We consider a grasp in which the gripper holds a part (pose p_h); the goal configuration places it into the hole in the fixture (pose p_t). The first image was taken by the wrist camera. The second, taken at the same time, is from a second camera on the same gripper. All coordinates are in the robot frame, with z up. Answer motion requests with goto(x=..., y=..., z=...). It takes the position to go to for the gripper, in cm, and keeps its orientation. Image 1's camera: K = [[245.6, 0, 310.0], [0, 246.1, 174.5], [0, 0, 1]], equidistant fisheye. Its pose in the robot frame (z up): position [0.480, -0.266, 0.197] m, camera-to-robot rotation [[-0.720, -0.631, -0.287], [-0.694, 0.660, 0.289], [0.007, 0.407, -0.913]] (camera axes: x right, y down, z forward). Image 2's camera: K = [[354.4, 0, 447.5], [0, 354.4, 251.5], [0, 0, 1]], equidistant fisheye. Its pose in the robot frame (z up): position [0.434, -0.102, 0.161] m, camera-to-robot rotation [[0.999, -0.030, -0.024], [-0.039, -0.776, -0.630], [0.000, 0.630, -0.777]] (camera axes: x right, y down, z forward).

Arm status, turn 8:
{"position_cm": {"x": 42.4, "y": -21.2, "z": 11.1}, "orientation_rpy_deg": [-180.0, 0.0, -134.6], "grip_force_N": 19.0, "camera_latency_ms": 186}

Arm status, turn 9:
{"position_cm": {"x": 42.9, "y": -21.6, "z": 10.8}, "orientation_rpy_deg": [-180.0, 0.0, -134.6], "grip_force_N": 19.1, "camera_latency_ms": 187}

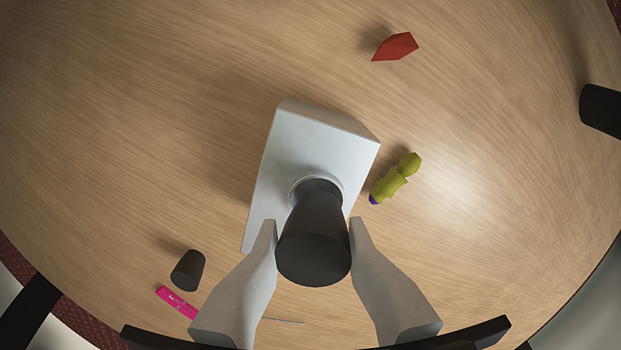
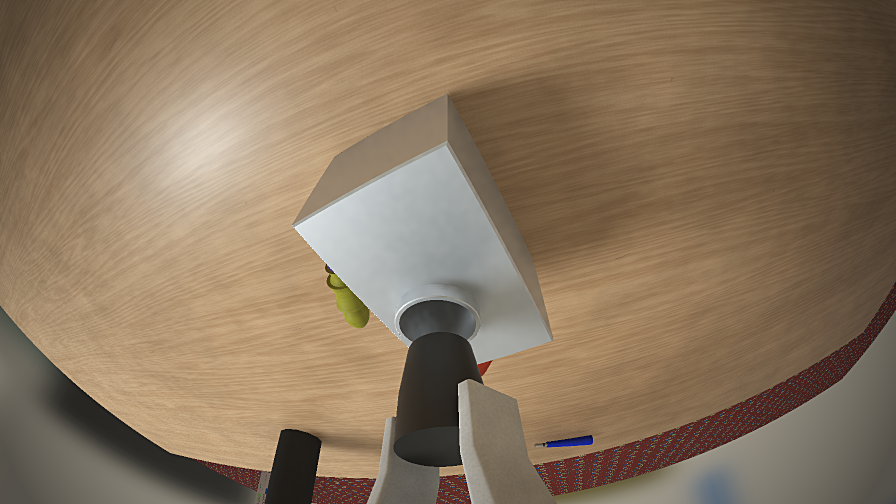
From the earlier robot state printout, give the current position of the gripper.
{"x": 42.9, "y": -21.6, "z": 10.8}
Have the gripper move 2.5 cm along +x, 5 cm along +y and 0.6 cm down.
goto(x=45.4, y=-16.6, z=10.2)
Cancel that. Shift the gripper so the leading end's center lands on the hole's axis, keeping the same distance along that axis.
goto(x=42.8, y=-21.4, z=10.8)
